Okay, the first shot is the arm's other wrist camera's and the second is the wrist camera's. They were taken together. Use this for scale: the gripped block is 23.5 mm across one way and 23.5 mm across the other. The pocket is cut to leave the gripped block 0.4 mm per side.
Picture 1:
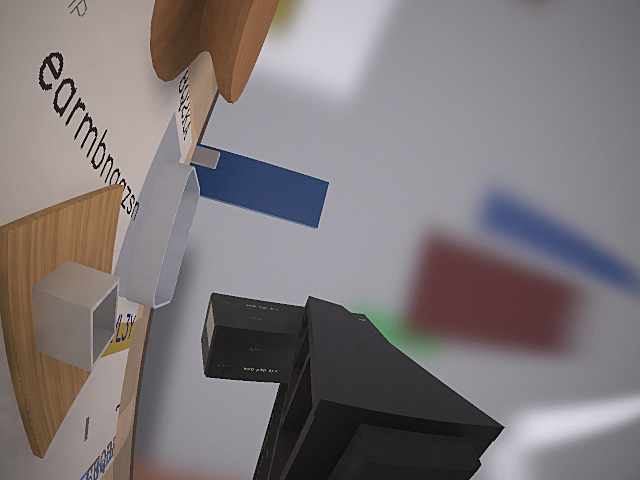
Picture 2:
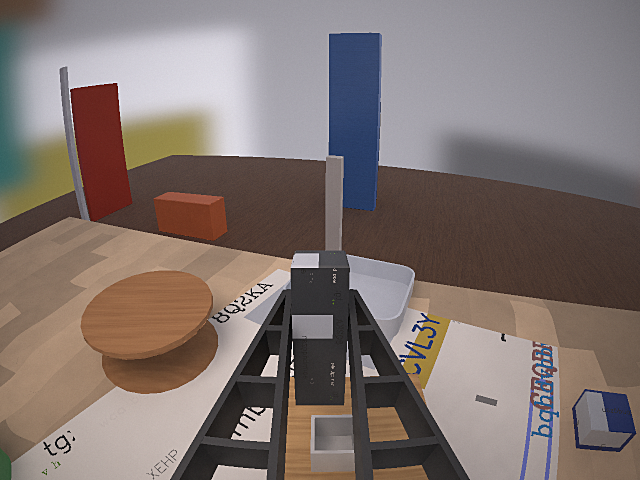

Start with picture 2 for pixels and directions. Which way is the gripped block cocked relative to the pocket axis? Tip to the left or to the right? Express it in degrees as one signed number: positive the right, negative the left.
0
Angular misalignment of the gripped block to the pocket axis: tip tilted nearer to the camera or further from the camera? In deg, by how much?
nearer, 11°
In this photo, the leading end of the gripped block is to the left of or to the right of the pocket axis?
left
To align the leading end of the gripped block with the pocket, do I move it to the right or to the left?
right
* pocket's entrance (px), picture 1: (104, 323)
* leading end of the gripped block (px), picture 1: (206, 333)
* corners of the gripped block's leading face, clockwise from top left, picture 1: (210, 295), (214, 325), (204, 373), (200, 339)
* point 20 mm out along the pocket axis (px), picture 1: (150, 338)
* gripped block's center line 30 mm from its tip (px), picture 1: (280, 342)
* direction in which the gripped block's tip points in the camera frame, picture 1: [-0.89, -0.20, -0.42]
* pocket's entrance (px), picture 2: (334, 433)
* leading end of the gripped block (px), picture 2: (319, 391)
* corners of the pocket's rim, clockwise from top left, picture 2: (314, 417), (353, 417), (356, 449), (314, 450)
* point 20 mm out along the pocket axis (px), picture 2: (336, 415)
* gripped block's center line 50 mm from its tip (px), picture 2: (320, 305)
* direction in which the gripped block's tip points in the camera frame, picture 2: [0.00, 0.97, 0.24]
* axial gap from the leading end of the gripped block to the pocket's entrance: 41 mm
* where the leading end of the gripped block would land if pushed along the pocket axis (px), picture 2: (319, 433)
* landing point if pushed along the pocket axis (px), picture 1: (105, 303)
